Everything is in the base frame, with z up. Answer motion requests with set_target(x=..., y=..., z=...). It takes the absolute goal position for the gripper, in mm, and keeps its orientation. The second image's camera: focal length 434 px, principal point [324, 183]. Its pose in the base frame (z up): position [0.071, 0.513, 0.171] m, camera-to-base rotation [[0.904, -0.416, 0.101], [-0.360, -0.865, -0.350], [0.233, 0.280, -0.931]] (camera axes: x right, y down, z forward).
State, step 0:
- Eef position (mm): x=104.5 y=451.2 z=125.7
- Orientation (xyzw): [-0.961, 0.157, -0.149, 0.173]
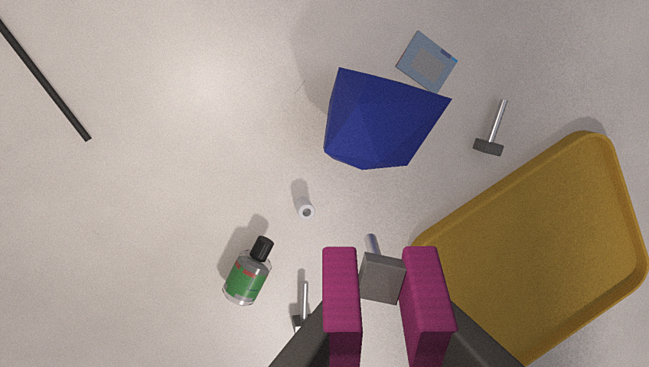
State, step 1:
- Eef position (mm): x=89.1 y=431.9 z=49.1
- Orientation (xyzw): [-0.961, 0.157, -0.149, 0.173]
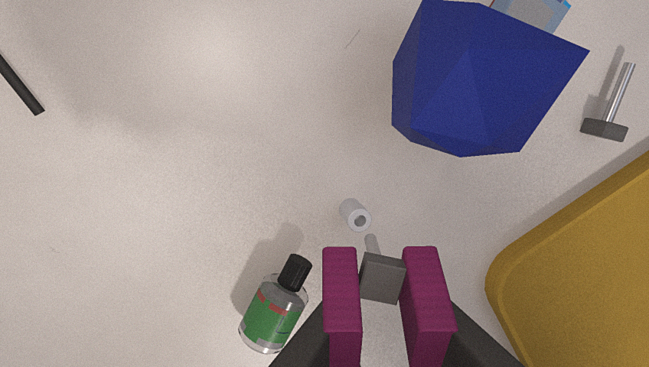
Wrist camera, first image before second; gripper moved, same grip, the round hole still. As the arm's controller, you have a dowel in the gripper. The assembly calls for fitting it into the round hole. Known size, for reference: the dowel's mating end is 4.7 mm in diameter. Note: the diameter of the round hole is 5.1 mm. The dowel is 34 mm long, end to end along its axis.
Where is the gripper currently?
x=89.1 y=431.9 z=49.1

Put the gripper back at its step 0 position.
set_target(x=104.5, y=451.2, z=125.7)

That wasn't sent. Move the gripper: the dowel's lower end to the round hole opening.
set_target(x=90.0, y=434.2, z=36.5)

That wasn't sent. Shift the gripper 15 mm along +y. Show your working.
Now at x=89.1 y=431.9 z=49.1
Move by x=0.0 y=15.0 z=0.0
x: 89.1 + 0.0 = 89.1
y: 431.9 + 15.0 = 446.9
z: 49.1 + 0.0 = 49.1
Answer: set_target(x=89.1, y=446.9, z=49.1)

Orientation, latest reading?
[-0.961, 0.157, -0.149, 0.173]
